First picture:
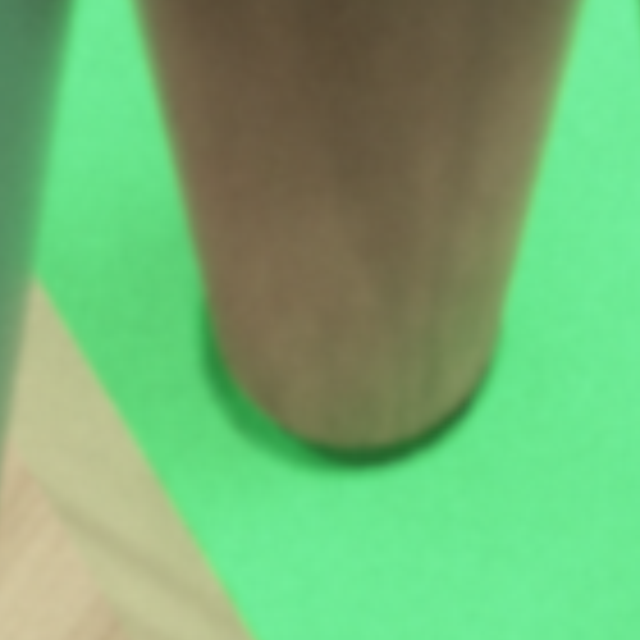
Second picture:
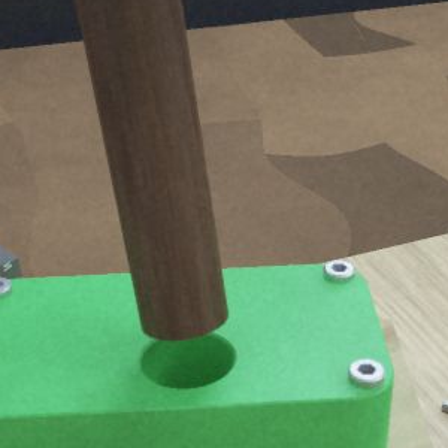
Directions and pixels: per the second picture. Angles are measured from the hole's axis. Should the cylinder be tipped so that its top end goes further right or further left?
right

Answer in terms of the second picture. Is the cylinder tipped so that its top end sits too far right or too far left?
left

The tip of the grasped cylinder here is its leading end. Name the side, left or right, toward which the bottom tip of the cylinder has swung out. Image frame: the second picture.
right

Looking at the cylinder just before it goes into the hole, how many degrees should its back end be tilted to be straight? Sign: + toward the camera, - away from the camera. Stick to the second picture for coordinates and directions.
+9°

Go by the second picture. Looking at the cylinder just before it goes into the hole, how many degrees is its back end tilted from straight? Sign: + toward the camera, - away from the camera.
-9°

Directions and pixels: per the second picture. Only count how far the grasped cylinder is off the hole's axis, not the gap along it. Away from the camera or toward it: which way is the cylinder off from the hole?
away

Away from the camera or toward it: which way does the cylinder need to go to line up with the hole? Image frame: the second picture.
toward

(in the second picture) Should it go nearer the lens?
Yes
